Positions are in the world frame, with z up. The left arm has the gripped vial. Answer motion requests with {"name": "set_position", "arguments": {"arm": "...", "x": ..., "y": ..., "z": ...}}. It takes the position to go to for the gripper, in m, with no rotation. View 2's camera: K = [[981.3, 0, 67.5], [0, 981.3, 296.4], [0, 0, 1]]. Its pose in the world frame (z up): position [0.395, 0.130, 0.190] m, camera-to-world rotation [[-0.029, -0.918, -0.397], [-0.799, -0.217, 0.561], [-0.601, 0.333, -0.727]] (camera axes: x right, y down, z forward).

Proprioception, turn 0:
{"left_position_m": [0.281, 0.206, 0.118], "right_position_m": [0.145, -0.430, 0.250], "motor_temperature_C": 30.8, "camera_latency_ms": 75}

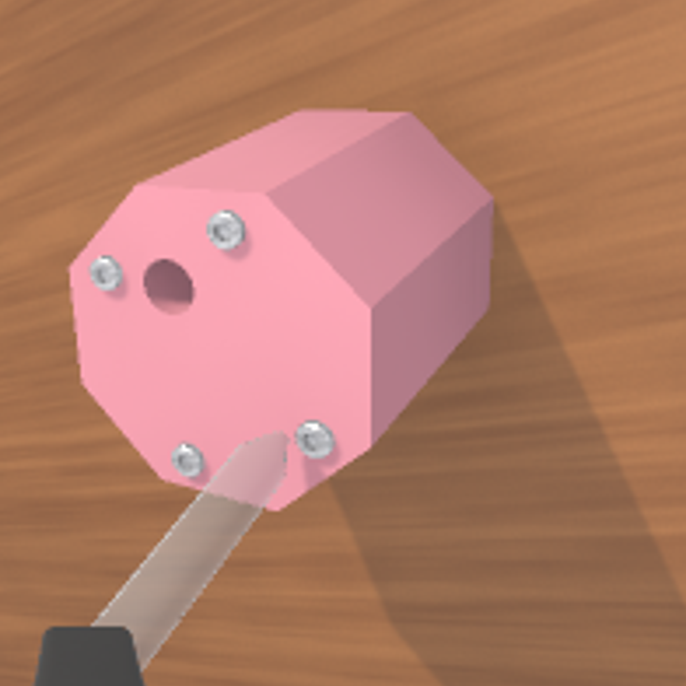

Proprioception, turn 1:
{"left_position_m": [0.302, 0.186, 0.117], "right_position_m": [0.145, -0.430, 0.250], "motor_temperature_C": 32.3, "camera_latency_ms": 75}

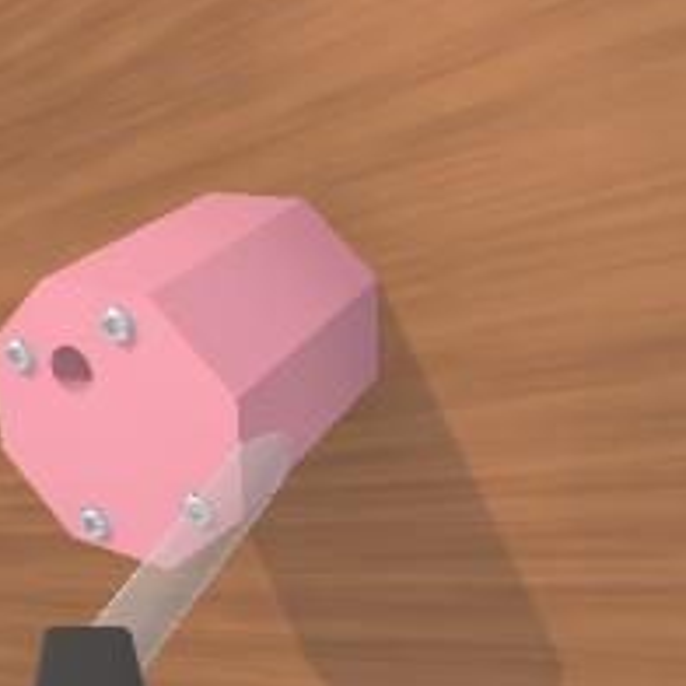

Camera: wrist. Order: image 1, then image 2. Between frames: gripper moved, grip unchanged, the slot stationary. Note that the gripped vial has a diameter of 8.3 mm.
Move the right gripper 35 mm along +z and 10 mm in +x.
{"name": "set_position", "arguments": {"arm": "right", "x": 0.155, "y": -0.430, "z": 0.285}}
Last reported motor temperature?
32.3 C
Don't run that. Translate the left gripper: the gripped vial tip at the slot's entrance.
{"name": "set_position", "arguments": {"arm": "left", "x": 0.300, "y": 0.230, "z": 0.114}}
